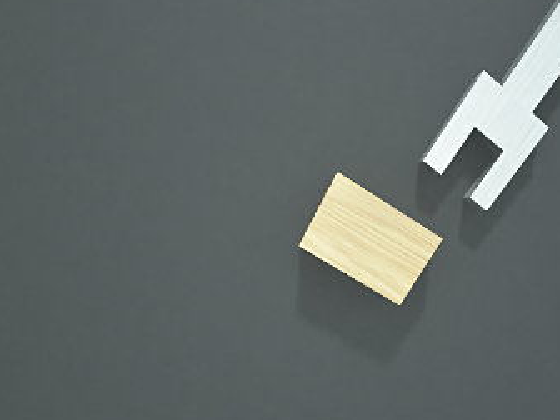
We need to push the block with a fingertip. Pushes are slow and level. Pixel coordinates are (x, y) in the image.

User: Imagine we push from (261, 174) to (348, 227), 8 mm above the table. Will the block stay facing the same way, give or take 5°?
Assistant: Yes.

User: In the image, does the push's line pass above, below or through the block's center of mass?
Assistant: Through it

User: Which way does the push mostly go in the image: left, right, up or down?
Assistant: right
